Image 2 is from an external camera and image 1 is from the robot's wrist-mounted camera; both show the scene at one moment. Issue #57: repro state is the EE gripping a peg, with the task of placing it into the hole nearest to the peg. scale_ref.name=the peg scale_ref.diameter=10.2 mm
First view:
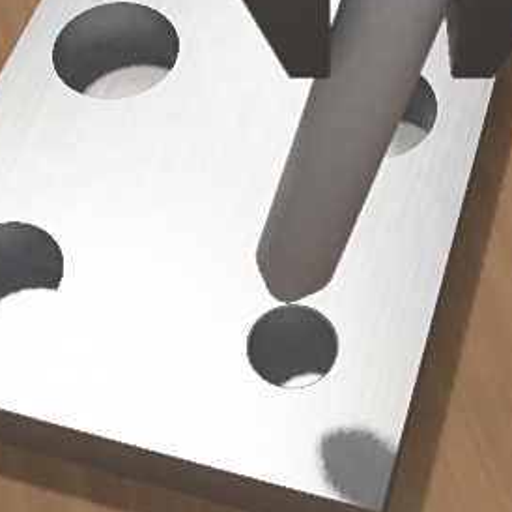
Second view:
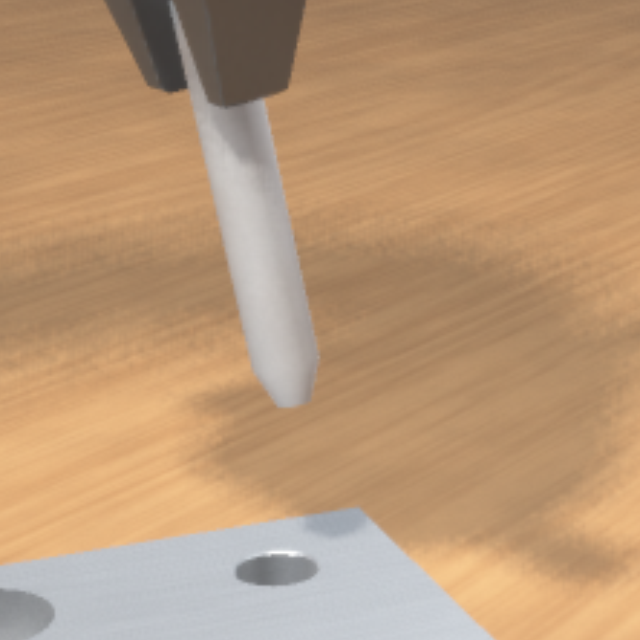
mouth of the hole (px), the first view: (292, 345)
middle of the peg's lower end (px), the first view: (285, 285)
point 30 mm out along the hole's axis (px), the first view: (285, 235)
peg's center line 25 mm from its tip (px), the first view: (330, 170)
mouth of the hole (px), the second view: (276, 568)
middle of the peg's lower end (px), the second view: (294, 403)
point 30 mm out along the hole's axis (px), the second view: (265, 383)
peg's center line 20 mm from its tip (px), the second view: (265, 271)
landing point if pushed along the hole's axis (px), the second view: (302, 560)
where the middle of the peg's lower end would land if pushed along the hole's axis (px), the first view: (291, 376)

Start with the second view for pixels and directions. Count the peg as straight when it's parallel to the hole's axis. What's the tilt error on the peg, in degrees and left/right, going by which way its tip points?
9° right

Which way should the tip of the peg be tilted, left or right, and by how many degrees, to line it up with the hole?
Left, 9 degrees

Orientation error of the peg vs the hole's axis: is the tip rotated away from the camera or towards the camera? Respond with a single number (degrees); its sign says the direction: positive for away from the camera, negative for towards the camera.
-10

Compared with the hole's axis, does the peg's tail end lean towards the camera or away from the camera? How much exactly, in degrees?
10° away

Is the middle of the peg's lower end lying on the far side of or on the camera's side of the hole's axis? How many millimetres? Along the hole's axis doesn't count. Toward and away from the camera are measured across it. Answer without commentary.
2.6 mm to the far side

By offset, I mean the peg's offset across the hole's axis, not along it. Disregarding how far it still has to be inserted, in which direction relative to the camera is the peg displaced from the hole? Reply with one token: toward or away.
away

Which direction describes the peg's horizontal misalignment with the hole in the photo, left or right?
Right

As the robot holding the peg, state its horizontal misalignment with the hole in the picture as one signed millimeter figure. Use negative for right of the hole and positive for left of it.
-4.1 mm
